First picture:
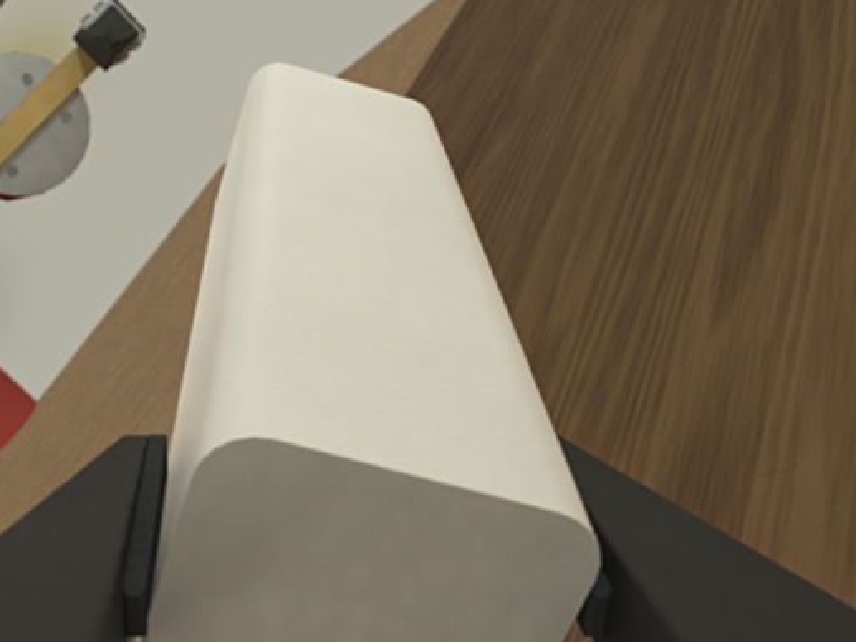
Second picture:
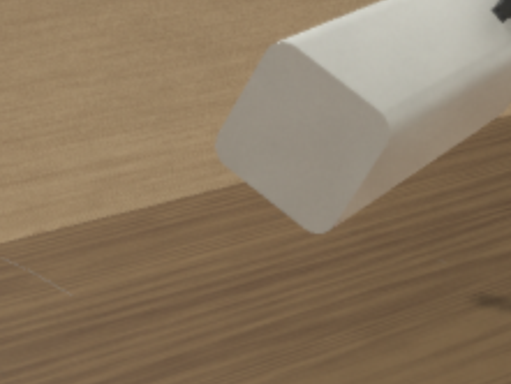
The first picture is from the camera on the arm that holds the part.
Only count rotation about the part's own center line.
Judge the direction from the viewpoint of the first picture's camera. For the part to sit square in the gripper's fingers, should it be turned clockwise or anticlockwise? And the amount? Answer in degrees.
Anticlockwise, 15°
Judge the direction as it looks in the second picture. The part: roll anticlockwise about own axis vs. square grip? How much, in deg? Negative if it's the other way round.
15
